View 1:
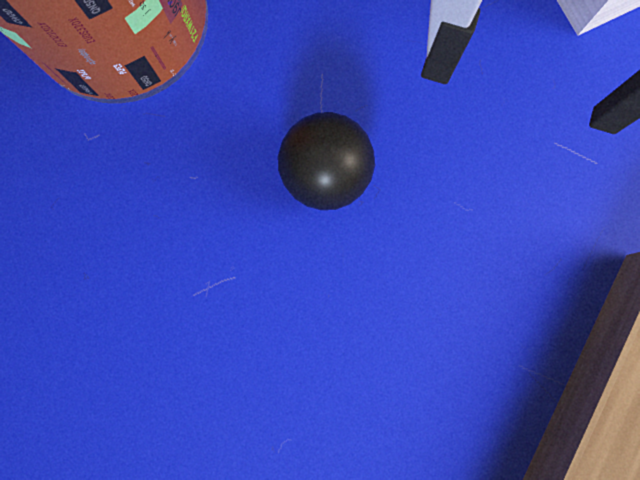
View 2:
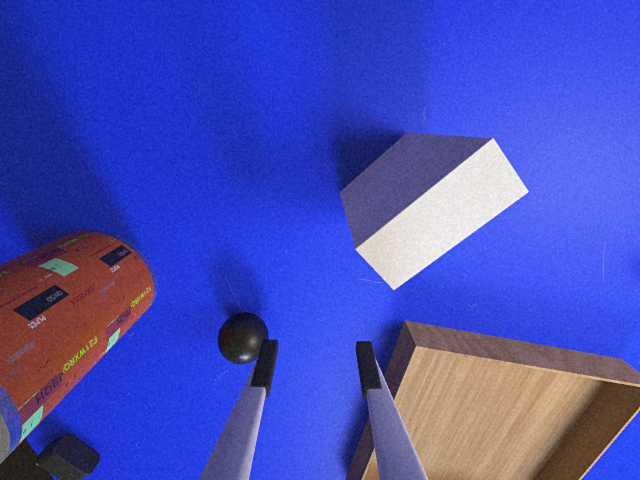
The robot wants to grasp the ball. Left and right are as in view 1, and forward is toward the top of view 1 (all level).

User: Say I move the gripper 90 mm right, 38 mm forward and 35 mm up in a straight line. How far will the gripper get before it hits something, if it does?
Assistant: All the way
